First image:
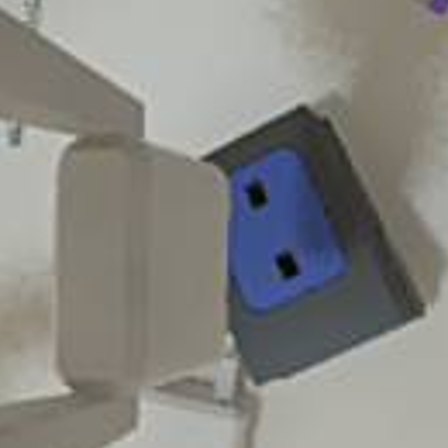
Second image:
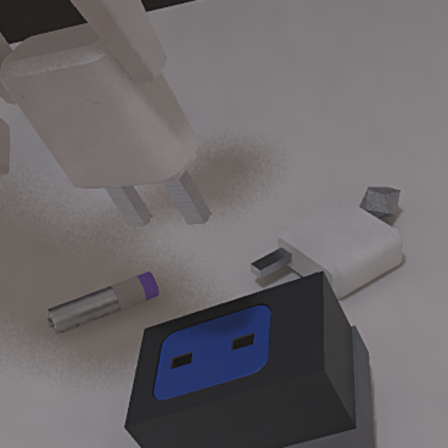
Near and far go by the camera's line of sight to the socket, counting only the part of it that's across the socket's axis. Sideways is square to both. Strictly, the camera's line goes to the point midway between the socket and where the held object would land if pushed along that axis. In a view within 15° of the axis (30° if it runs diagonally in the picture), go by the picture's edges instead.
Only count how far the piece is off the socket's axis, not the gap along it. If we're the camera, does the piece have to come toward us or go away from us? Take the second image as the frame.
away from us

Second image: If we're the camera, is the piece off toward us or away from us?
toward us

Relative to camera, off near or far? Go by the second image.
Near

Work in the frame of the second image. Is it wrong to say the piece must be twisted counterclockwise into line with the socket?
No

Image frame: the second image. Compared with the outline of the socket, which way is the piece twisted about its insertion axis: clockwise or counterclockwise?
It's twisted clockwise.

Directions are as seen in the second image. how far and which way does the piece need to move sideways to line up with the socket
10 mm left

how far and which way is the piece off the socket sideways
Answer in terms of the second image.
10 mm right
